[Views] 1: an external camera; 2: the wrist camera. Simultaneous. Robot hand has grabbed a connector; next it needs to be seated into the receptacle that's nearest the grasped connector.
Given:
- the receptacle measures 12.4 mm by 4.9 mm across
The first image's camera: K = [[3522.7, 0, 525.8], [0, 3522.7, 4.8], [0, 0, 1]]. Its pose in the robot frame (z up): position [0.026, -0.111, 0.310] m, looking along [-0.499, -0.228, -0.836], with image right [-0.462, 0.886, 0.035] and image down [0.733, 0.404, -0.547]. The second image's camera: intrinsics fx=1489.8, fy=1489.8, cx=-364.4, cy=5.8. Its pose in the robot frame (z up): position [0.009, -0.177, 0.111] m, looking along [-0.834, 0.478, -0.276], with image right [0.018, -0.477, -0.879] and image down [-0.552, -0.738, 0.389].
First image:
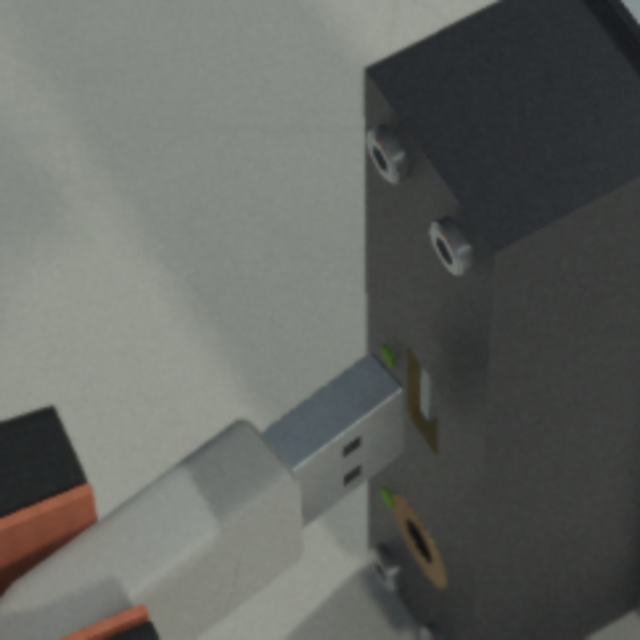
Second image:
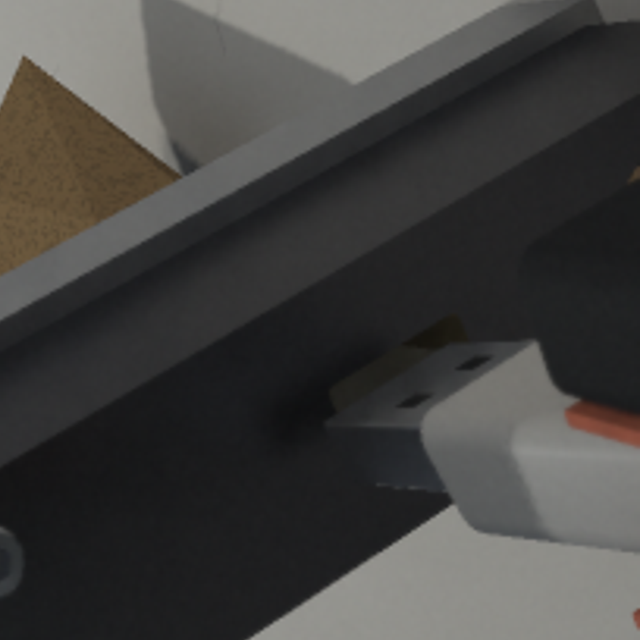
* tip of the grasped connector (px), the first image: [388, 401]
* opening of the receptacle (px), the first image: [422, 402]
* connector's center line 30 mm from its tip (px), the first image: [96, 619]
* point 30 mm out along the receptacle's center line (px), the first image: [106, 574]
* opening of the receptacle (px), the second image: [406, 381]
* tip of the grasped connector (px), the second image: [402, 412]
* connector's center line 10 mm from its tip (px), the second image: [513, 415]
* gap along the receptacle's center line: 3.4 mm
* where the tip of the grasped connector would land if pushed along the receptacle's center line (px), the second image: [365, 404]
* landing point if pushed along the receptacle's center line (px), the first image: [423, 382]
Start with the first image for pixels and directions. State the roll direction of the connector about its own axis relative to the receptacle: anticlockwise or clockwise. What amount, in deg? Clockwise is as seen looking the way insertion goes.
0 deg
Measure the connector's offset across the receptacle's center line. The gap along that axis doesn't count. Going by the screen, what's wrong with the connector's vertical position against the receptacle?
It's high
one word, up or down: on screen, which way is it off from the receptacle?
up
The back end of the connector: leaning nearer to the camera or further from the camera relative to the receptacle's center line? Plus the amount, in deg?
nearer, 3 deg
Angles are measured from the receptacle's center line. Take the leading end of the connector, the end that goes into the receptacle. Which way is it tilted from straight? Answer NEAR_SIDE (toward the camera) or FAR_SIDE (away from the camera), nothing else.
FAR_SIDE
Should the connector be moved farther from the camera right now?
Yes
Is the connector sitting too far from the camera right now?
No
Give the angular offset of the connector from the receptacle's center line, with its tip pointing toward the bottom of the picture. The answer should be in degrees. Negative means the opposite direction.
-8
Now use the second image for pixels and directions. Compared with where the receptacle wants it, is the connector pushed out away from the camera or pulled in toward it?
Pulled in
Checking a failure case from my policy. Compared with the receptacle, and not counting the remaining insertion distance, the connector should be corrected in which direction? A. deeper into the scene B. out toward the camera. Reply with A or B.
A
